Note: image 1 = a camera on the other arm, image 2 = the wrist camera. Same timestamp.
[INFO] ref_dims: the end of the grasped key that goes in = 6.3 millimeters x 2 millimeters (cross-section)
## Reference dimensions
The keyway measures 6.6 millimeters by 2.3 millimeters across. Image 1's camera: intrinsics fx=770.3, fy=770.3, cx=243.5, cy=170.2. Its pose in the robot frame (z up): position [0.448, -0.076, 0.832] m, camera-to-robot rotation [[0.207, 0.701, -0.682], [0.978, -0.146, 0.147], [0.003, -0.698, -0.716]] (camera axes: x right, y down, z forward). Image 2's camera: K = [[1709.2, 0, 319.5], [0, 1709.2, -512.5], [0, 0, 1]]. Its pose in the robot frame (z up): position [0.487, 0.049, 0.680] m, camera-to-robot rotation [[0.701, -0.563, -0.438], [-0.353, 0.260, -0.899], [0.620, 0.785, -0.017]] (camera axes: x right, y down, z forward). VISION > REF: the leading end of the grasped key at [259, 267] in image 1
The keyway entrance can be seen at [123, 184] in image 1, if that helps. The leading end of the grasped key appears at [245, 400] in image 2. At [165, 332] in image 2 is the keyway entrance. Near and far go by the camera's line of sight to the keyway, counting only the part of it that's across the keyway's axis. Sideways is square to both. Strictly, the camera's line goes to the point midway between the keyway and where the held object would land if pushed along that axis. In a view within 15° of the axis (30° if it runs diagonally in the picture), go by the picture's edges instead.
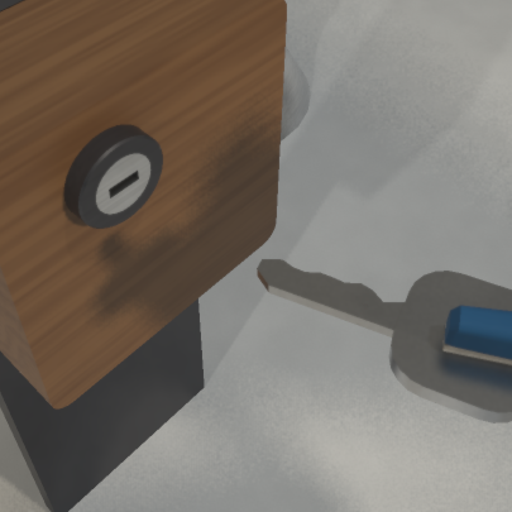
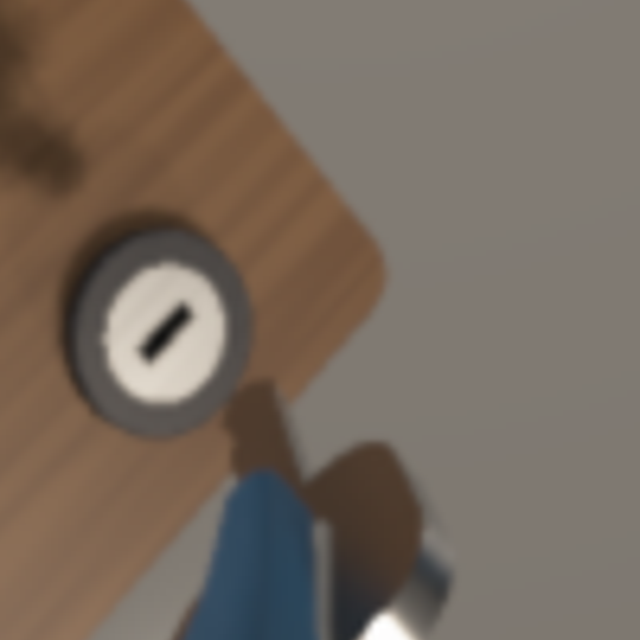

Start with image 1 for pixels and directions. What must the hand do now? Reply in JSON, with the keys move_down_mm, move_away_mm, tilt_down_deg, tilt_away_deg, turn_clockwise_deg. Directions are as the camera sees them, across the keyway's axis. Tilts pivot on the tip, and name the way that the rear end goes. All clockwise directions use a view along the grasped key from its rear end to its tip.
{"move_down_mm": 2.8, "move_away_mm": -1.5, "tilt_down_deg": 17, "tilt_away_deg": -8, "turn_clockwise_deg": 2}
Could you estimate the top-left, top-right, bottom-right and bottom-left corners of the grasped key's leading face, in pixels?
[261, 259], [262, 267], [257, 276], [256, 268]
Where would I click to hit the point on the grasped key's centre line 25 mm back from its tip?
[413, 322]
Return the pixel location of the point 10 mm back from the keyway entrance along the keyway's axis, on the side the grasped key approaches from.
[162, 214]
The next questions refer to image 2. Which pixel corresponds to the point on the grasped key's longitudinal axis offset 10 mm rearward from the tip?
[260, 453]
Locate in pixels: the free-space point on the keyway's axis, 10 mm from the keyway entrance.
[197, 344]
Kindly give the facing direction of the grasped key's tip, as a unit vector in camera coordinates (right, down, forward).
[-0.16, 0.11, 0.98]
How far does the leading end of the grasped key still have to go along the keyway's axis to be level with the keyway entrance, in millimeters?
29.5 mm
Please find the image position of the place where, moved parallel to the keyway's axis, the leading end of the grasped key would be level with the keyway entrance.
[143, 357]
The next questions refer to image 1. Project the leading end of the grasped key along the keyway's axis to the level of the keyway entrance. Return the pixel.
[137, 174]
